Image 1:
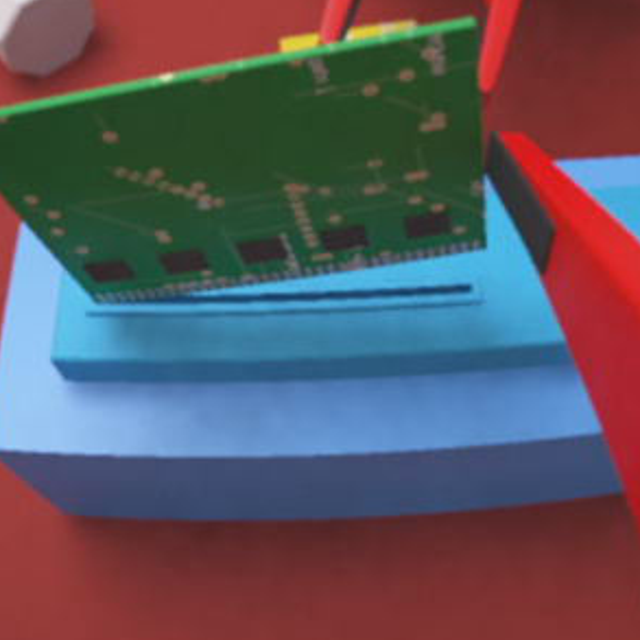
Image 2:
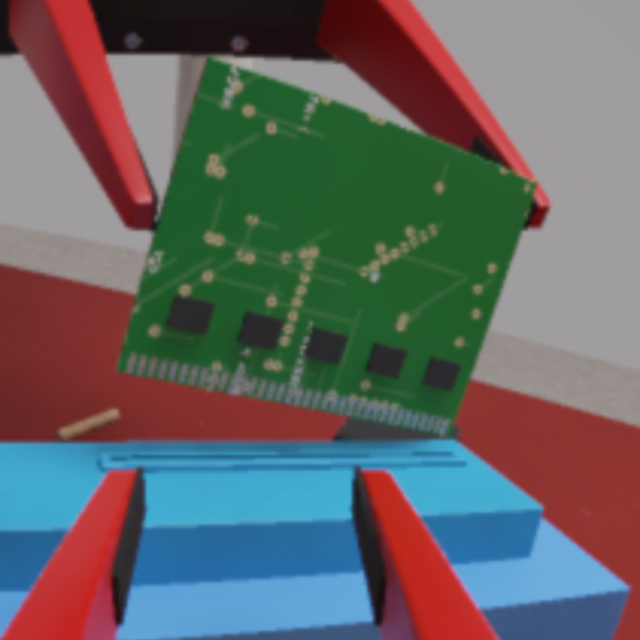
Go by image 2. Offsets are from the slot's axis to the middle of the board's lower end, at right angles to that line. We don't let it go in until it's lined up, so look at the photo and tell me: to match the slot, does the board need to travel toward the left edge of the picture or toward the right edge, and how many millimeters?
Toward the right edge, 1.0 mm
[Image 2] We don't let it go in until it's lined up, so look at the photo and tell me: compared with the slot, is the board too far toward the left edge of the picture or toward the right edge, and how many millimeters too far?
Toward the left edge, 1.0 mm
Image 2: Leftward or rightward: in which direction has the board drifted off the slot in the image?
Leftward
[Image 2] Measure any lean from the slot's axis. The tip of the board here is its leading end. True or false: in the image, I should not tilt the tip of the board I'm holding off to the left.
True
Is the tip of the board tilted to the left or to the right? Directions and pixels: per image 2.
The tip is tilted to the left.
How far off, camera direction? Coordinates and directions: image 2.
0.8 mm too far from the camera.
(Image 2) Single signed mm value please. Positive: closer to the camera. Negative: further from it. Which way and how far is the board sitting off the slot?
-0.8
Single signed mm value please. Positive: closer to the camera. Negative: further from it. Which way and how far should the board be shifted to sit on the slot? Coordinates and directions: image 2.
0.8
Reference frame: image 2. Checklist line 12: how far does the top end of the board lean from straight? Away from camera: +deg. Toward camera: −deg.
5°
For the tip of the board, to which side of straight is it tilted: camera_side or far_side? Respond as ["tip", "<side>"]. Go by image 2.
["tip", "camera_side"]
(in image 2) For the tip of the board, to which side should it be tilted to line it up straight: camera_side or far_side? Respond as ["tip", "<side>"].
["tip", "far_side"]
